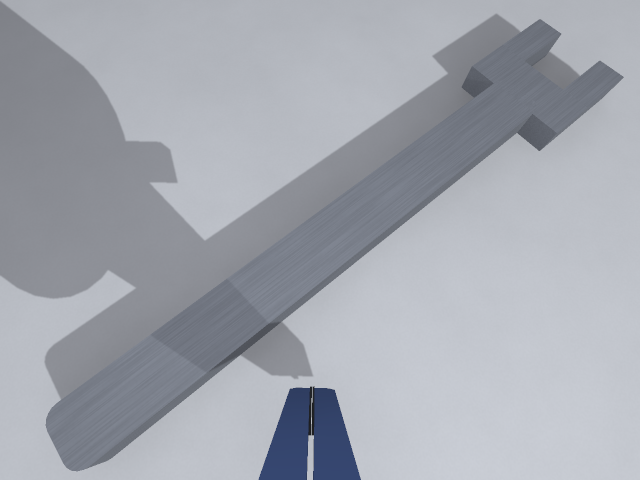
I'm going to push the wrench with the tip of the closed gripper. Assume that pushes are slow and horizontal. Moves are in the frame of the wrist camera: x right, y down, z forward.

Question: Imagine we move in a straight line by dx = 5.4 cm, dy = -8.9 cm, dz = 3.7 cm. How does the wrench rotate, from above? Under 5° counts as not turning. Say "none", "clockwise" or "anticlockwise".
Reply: none
